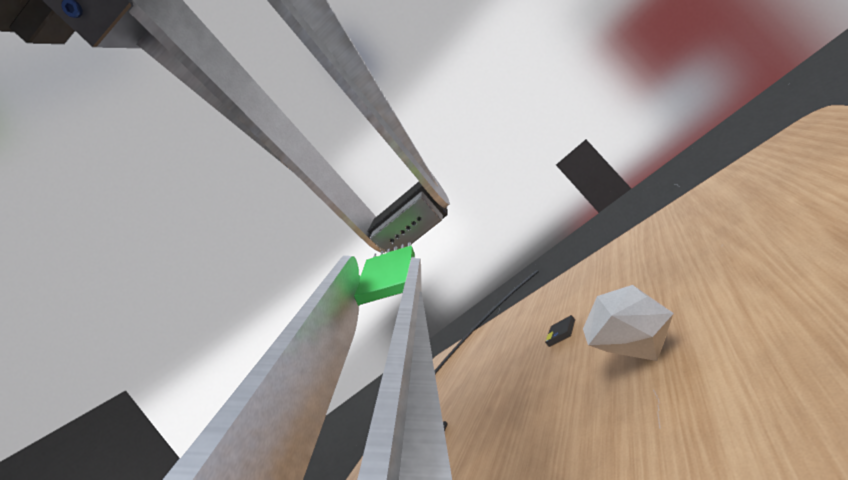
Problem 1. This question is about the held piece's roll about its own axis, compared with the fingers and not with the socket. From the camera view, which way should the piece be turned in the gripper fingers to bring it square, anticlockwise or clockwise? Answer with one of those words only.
clockwise

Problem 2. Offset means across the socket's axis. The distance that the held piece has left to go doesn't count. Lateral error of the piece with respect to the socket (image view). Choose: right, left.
Left

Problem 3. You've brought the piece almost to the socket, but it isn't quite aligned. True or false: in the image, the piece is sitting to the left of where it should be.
True

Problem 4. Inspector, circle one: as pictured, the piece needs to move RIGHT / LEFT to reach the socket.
Right

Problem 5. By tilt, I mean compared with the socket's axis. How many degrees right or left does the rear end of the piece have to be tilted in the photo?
2.0° left.

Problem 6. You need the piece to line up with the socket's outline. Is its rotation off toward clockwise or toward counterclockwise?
It's off toward clockwise.

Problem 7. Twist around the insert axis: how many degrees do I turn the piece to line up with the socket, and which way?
21.8°, counterclockwise

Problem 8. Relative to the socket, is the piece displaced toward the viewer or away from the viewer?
Away from the viewer

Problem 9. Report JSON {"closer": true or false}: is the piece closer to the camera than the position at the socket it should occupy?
{"closer": false}

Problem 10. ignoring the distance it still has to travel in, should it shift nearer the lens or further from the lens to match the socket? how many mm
nearer the lens, 6.9 mm

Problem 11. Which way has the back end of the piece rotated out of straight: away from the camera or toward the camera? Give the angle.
Away from the camera, 1.6°
